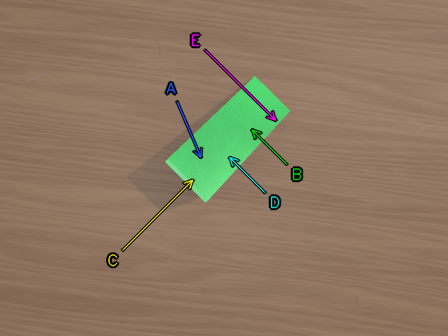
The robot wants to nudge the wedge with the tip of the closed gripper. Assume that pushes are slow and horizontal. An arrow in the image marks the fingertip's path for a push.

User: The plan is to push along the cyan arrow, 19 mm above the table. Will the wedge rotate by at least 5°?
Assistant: No.
